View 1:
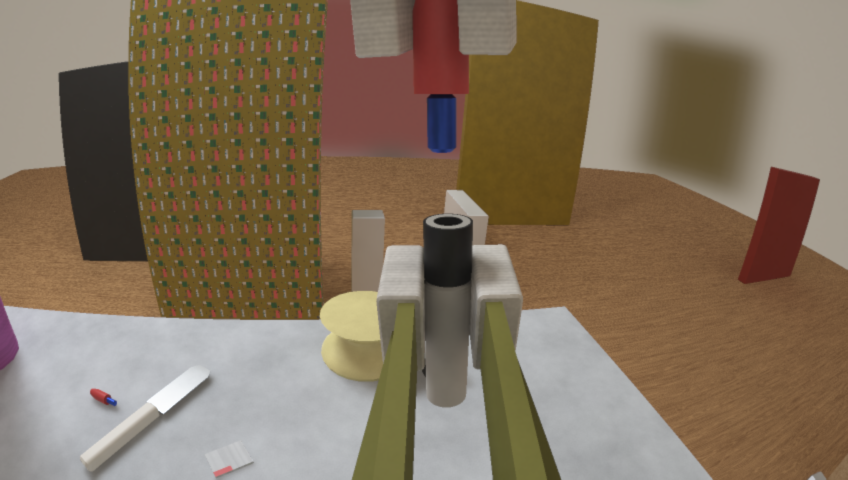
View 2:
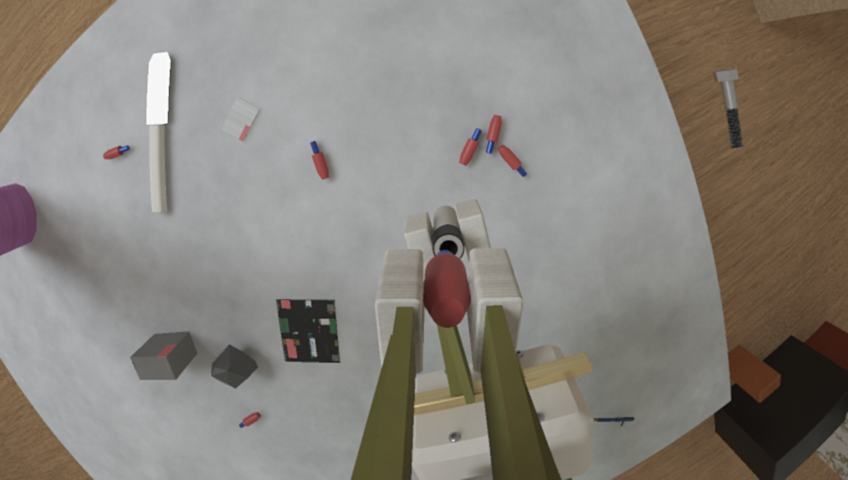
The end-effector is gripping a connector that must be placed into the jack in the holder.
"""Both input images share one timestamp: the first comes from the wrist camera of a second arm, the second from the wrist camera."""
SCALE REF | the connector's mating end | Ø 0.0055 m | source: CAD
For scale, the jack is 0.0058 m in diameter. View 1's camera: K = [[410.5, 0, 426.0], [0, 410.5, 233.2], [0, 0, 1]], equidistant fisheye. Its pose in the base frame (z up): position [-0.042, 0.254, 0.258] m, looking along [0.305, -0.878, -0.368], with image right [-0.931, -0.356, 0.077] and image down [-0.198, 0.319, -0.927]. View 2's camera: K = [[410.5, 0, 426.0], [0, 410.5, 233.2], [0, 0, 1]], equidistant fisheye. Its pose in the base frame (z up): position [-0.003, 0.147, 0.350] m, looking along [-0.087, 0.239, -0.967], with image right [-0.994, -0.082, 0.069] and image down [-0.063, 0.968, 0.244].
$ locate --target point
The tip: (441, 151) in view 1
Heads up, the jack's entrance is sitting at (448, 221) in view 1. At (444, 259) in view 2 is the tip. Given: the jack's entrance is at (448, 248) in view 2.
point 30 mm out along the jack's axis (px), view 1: (447, 64)
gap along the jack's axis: 13.5 mm

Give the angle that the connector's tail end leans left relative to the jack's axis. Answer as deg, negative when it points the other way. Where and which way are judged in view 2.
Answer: 0
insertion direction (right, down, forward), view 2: [0.02, -0.25, 0.97]
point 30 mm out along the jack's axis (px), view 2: (452, 285)
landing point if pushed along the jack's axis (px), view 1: (442, 218)
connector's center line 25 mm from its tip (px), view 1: (440, 19)
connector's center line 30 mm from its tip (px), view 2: (447, 305)
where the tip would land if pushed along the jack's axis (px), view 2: (443, 245)

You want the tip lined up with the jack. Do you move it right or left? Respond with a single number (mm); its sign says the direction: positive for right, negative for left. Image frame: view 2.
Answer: +1.4

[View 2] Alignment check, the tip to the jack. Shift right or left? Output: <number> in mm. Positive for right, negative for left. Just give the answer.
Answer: +1.4

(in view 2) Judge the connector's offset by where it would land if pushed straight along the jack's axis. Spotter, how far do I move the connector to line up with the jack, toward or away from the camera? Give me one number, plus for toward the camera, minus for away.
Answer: -1.3 mm

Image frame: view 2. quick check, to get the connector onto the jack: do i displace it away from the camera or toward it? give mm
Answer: away from the camera, 1.3 mm
